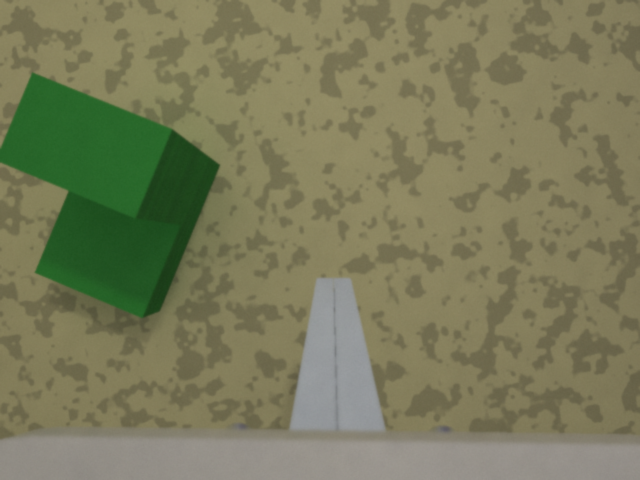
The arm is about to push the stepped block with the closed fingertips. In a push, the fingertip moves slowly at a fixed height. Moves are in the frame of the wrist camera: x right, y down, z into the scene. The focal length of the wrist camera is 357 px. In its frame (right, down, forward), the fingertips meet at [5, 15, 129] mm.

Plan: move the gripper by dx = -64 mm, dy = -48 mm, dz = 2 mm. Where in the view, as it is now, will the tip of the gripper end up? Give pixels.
[159, 150]

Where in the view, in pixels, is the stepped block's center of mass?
[124, 190]

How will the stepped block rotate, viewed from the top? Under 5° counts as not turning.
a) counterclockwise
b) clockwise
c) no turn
a

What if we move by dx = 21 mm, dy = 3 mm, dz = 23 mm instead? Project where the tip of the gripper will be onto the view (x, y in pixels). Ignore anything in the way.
[381, 283]

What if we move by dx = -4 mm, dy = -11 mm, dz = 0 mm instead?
[322, 250]
